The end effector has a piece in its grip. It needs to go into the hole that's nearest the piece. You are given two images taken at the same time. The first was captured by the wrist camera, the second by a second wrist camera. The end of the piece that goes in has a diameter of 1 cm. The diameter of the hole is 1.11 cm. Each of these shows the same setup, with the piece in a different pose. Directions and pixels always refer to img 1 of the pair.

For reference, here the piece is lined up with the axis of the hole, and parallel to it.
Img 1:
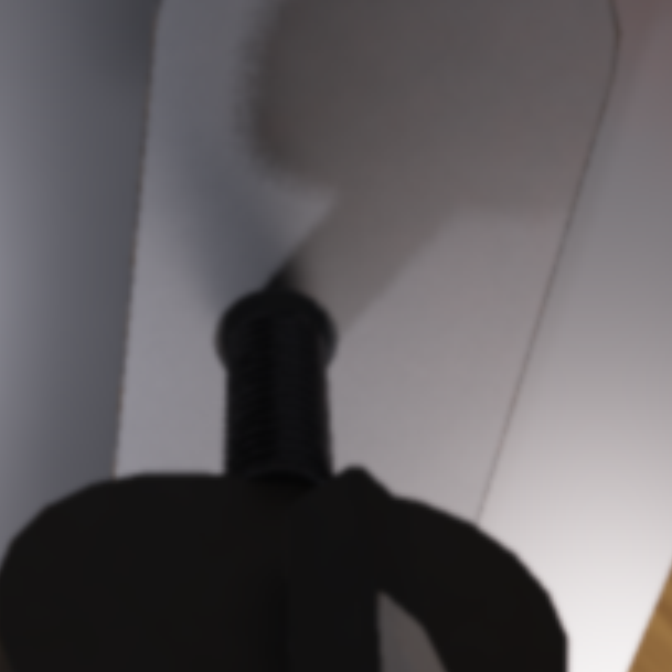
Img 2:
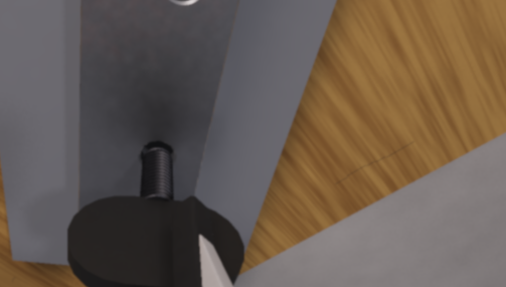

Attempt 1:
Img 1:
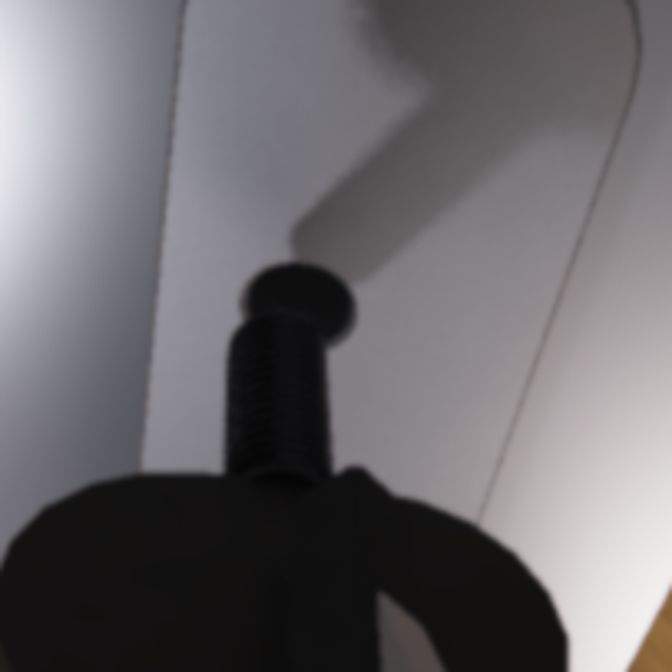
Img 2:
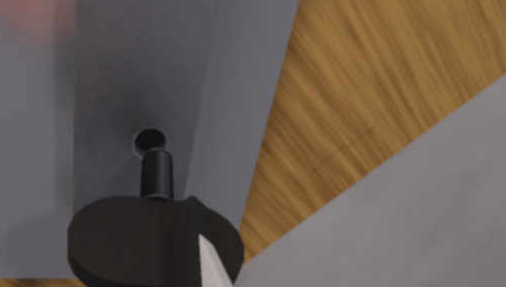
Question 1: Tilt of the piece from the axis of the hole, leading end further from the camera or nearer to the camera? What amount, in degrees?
8° further
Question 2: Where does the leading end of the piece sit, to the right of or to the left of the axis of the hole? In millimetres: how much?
1 mm left
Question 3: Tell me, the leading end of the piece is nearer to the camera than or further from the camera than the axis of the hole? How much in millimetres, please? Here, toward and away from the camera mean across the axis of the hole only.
1 mm nearer
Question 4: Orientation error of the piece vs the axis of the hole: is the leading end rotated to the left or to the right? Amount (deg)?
7° left
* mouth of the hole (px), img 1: (298, 309)
